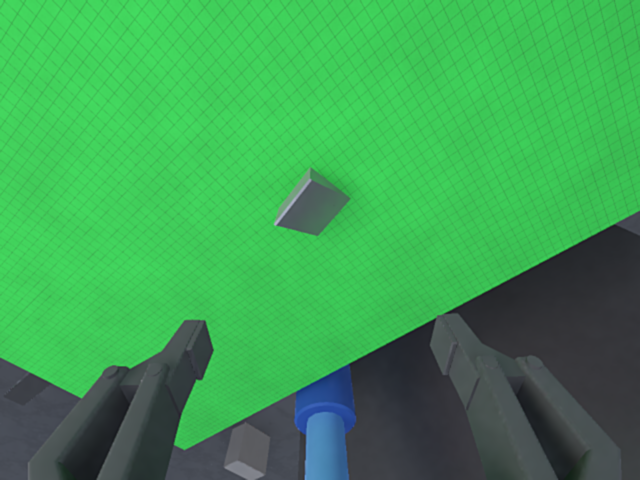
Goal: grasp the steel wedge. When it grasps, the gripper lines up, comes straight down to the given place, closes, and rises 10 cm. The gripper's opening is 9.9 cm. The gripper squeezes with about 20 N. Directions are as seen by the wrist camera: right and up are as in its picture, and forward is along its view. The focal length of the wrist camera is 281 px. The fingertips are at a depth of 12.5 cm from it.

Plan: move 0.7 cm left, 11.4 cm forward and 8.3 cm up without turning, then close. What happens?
It slips out of the fingers as they lift.

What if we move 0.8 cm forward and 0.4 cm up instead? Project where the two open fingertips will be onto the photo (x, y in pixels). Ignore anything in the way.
(216, 321) and (426, 316)

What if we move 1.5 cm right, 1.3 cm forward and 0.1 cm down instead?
(251, 327) and (452, 323)
